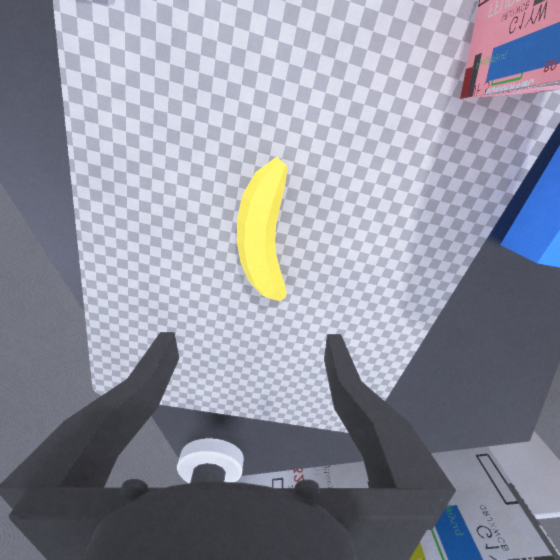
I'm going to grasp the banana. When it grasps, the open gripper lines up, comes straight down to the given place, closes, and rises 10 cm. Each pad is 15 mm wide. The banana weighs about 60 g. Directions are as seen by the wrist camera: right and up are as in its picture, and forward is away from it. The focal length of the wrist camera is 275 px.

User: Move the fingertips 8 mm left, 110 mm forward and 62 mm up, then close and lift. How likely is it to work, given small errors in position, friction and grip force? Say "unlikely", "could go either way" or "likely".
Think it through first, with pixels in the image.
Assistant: Open fingertips: (216, 240) and (294, 242)
Their height above the table: 11 mm
Way in: clear.
The fingers overlap it by 16 mm from their tips.
Width at the pads: 32 mm
Once gripped, the pads press on it head-on.
Weight: about 60 g
Center of mass: (261, 240), 5 mm horizontally from the middle of where it's gripped
The pads can hold that.
Answer: likely

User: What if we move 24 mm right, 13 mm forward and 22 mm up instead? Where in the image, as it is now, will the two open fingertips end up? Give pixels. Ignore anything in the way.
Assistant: (236, 295) and (370, 297)

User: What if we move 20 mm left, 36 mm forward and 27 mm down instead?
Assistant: (165, 377) and (280, 378)
